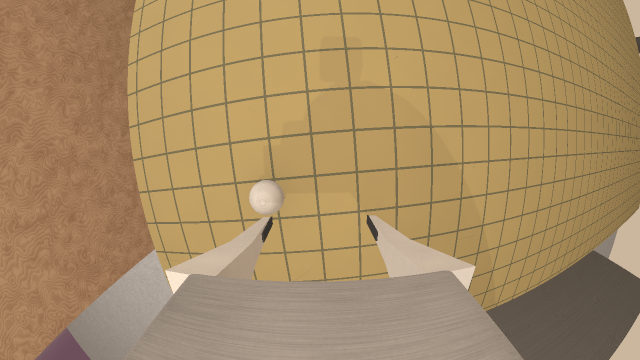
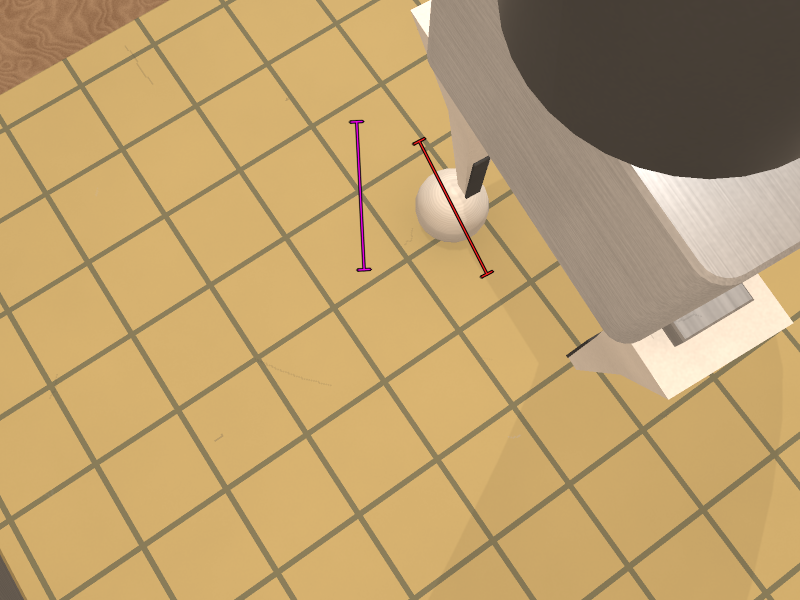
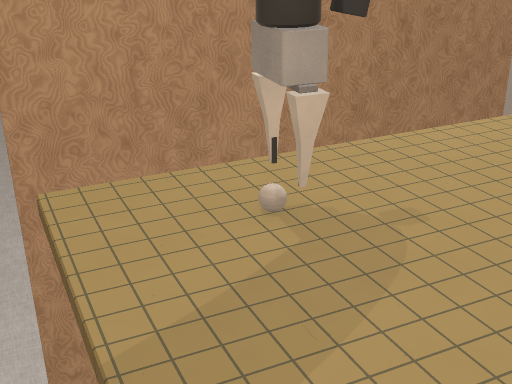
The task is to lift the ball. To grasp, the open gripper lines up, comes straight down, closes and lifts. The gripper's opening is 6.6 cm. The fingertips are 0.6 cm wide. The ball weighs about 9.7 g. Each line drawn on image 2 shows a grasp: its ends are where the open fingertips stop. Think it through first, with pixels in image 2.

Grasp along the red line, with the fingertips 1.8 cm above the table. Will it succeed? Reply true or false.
Open fingertips: (419, 141) and (486, 274)
Way in: clear.
The fingers overlap it by 1.3 cm from their tips.
Width at the pads: 3.0 cm
Once gripped, the pads press on it about 10° from head-on.
Weight: about 9.7 g
Center of mass: (451, 205), 0.1 cm horizontally from the middle of where it's gripped
The pads can hold that.
Answer: true
